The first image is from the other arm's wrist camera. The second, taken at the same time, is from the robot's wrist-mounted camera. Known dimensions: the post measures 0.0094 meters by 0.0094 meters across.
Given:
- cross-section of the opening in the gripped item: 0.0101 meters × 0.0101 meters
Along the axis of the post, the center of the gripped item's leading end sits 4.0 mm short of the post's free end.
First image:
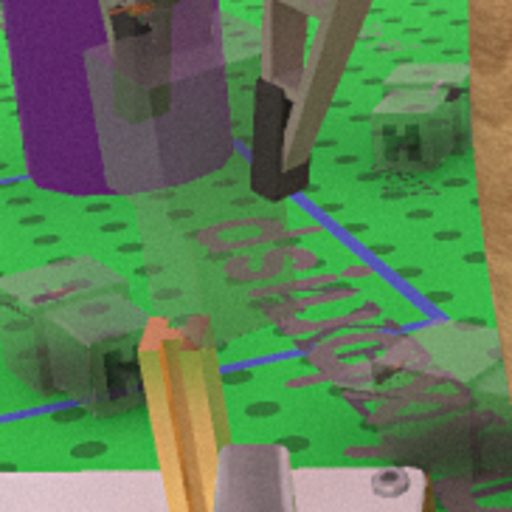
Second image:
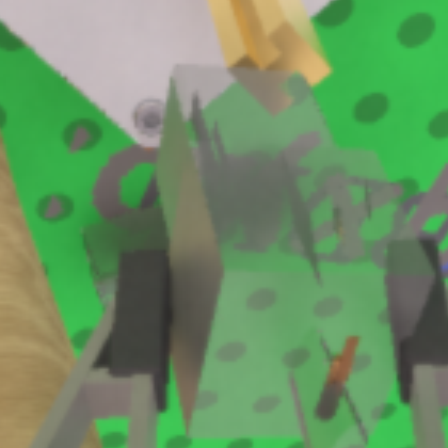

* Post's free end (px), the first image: (174, 333)
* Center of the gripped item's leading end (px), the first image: (225, 311)
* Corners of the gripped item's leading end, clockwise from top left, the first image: (150, 310), (246, 273), (302, 312), (203, 352)
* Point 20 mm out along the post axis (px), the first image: (152, 216)
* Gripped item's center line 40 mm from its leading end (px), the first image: (187, 54)
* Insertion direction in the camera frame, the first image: [0.10, 0.84, 0.54]
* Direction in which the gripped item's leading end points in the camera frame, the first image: [0.09, 0.87, 0.49]
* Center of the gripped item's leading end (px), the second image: (228, 126)
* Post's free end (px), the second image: (280, 70)
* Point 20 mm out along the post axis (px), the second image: (311, 156)
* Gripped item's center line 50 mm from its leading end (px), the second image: (328, 430)
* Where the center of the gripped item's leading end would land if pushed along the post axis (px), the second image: (224, 110)
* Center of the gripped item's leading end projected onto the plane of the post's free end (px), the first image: (229, 334)
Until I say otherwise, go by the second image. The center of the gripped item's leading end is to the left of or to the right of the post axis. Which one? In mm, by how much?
Left, 8.1 mm
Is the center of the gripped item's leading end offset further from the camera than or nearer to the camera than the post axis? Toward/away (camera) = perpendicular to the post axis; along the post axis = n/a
Further
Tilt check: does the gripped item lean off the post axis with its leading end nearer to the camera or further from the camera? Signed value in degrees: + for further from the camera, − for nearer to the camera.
-3
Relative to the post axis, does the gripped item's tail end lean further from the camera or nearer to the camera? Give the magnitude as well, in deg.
Further, 3 degrees
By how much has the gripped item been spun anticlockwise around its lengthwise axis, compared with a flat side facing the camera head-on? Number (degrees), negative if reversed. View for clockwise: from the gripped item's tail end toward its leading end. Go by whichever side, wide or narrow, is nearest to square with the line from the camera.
-26
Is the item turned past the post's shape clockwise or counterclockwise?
counterclockwise
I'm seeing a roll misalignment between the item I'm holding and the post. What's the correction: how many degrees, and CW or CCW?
40° CW
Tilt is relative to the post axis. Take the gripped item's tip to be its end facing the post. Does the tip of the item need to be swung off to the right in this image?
Yes.
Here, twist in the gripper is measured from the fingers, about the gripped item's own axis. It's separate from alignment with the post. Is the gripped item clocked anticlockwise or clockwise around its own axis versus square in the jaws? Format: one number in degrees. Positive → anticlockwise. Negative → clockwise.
-14
